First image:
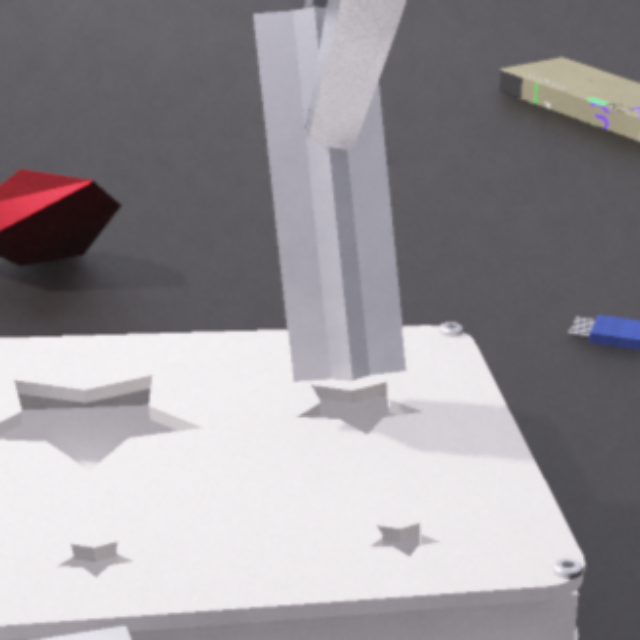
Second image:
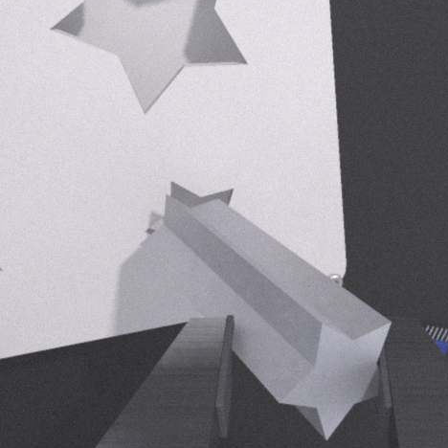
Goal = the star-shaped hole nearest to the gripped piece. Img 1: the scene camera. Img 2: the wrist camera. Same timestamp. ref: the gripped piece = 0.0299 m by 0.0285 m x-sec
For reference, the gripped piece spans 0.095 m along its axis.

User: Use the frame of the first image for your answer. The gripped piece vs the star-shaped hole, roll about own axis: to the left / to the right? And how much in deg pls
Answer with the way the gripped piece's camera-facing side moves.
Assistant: 5 degrees left
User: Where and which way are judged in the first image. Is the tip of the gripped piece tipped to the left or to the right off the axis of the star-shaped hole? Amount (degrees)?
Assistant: 7 degrees right
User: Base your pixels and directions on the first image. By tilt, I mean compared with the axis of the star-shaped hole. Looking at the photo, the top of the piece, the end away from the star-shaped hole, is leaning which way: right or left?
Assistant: left
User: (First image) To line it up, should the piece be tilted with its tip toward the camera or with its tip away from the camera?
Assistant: Tilt it 18° with its tip away from the camera.
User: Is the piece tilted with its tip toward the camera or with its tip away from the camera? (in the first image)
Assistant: It's tilted 18° with its tip toward the camera.
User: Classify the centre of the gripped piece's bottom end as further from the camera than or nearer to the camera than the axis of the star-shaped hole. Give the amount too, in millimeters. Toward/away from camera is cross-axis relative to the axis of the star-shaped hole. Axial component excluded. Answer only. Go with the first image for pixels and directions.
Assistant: 4.3 mm nearer
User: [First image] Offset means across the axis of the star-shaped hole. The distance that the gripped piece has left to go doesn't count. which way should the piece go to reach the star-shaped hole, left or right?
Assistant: right
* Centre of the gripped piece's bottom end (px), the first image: (349, 374)
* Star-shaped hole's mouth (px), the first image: (356, 405)
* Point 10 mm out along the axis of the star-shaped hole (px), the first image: (357, 372)
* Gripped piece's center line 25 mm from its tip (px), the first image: (339, 281)
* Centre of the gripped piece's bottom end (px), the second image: (185, 232)
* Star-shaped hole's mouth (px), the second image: (196, 222)
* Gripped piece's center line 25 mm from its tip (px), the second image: (215, 259)
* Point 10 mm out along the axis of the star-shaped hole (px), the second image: (198, 236)
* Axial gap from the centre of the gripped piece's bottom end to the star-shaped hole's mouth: 11.1 mm
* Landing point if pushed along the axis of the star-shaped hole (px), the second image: (183, 217)
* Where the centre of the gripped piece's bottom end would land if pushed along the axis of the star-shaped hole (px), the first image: (348, 412)
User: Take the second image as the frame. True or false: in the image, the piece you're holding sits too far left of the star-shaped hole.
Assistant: True
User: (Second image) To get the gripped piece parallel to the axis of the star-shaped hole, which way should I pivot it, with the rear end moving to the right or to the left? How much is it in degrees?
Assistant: 18 degrees left
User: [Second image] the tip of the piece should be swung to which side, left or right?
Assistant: right
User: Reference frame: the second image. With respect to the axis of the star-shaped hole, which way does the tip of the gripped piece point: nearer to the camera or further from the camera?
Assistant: Further
